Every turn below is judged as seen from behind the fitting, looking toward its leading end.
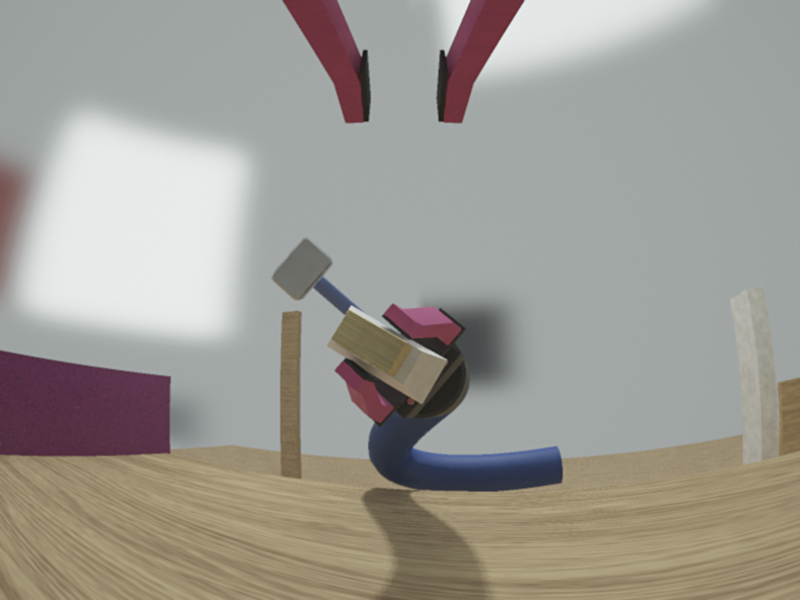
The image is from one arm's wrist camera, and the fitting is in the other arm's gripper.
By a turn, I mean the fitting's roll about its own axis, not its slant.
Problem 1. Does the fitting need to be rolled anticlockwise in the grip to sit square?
Yes
